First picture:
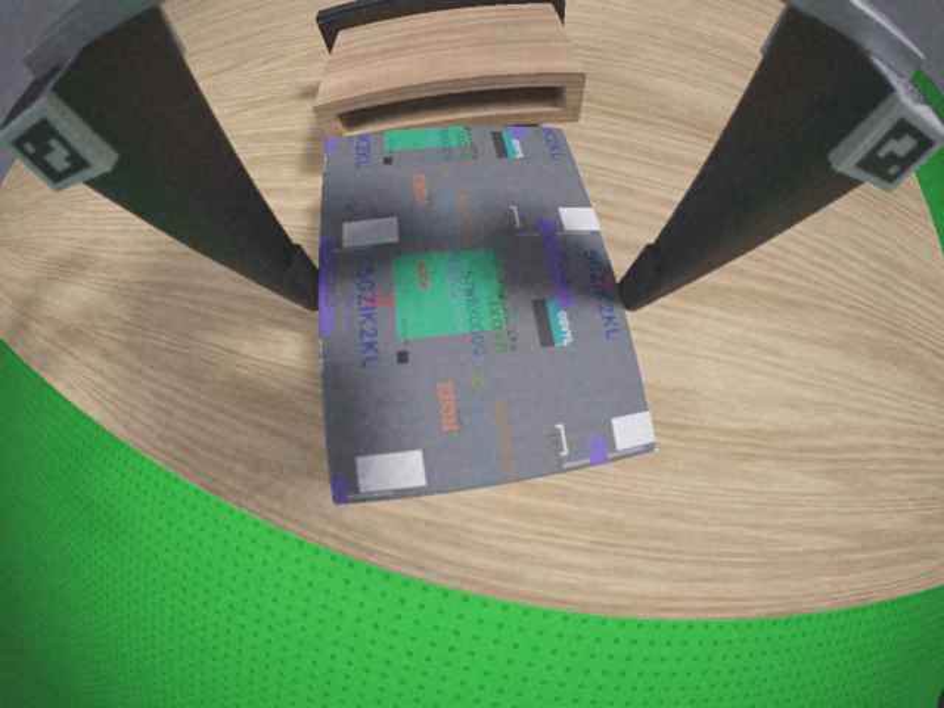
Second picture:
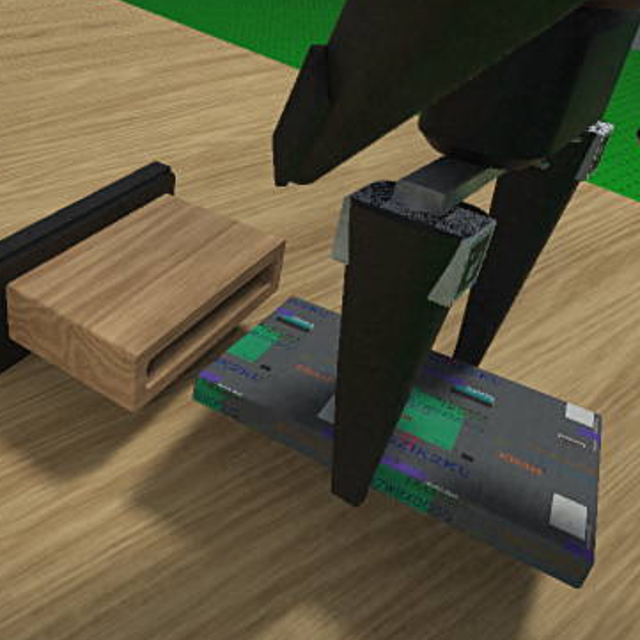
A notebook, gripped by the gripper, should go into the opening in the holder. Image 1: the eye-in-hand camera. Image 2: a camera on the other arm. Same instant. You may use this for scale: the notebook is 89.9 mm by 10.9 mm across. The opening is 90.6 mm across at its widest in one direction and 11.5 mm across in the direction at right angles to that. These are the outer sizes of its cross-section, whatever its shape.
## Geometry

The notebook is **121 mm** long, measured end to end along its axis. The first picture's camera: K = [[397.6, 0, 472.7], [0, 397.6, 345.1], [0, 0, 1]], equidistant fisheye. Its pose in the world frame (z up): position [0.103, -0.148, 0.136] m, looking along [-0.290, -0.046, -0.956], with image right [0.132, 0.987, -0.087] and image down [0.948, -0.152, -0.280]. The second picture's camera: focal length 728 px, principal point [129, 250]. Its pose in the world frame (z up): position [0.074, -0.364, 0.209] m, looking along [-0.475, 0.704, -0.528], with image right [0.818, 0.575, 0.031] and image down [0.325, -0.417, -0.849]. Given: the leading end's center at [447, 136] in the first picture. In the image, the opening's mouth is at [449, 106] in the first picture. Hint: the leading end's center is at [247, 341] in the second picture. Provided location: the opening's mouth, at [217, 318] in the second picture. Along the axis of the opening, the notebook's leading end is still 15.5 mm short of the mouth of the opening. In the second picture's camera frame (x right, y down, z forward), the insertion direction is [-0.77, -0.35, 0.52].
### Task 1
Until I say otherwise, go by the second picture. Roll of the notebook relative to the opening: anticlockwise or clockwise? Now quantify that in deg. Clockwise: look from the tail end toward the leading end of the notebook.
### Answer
Clockwise, 11.1 degrees

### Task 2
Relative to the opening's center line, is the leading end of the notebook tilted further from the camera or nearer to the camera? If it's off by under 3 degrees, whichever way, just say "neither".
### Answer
Nearer

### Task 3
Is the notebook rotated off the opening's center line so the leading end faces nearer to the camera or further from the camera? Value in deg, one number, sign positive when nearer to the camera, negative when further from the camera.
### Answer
+4.3

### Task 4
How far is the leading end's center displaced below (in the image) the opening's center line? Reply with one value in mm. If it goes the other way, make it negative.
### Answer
+2.8

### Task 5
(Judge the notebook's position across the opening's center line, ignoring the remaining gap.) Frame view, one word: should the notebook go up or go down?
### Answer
up

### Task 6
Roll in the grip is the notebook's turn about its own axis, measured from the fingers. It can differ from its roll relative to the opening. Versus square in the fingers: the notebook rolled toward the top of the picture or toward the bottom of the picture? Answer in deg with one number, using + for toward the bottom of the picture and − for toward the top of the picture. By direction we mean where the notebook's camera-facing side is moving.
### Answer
-6.2

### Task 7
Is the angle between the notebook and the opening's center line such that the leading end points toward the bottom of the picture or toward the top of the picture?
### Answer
Down

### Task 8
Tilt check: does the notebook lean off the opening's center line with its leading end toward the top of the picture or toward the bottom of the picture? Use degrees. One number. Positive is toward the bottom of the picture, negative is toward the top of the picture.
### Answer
+2.6

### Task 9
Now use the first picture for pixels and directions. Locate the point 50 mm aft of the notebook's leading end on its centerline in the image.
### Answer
[465, 246]

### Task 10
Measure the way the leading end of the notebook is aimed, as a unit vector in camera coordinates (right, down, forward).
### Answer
[-0.15, -0.95, 0.28]

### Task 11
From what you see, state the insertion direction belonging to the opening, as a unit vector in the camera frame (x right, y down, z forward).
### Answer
[-0.06, -0.96, 0.29]

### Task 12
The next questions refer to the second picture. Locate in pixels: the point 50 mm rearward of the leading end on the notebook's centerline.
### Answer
[372, 395]

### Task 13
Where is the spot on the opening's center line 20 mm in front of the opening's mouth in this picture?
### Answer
[260, 339]

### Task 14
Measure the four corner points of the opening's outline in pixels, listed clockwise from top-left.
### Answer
[148, 363], [275, 260], [271, 282], [147, 387]

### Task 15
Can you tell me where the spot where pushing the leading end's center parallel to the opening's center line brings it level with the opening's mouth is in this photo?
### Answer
[214, 324]

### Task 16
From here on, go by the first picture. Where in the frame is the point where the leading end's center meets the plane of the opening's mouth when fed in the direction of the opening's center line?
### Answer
[446, 111]

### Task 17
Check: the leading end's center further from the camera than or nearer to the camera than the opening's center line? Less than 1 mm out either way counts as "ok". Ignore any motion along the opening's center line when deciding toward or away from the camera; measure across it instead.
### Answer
Further

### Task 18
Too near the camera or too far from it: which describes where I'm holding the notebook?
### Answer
Too far from it.
